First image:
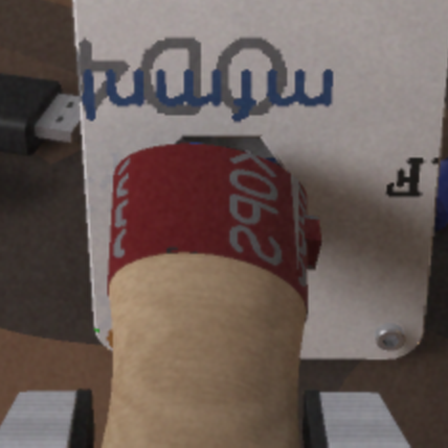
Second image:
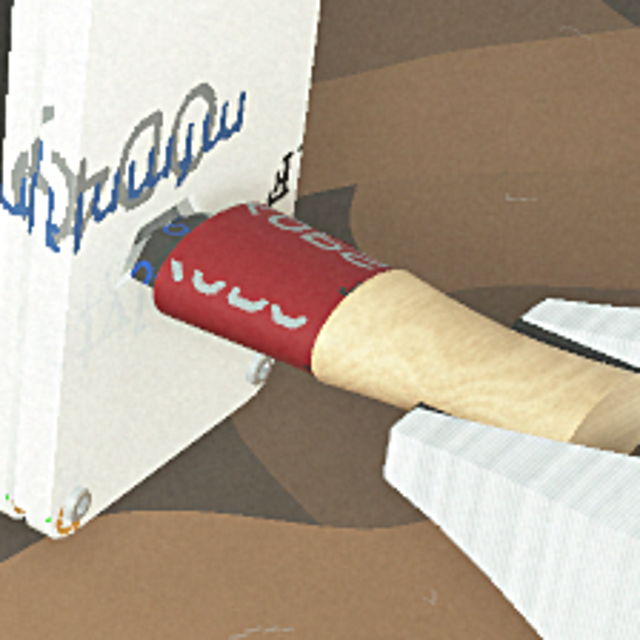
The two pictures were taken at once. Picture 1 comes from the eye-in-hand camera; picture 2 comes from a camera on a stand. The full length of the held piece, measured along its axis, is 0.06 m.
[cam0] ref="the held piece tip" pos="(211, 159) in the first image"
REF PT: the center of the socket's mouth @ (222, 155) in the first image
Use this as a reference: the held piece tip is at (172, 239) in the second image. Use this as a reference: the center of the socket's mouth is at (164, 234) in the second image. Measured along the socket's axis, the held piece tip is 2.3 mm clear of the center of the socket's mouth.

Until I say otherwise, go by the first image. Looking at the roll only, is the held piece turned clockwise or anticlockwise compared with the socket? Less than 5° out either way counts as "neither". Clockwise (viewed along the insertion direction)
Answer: clockwise

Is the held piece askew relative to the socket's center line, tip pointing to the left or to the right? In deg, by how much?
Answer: 1° right
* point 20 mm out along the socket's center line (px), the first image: (225, 248)
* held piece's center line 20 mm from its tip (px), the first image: (208, 253)
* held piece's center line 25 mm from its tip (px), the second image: (342, 316)
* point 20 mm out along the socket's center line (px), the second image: (300, 293)
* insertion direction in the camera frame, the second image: [-0.75, -0.36, 0.56]
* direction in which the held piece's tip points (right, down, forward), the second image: [-0.73, -0.37, 0.58]
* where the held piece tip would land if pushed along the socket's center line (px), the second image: (157, 233)
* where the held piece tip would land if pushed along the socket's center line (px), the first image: (210, 150)
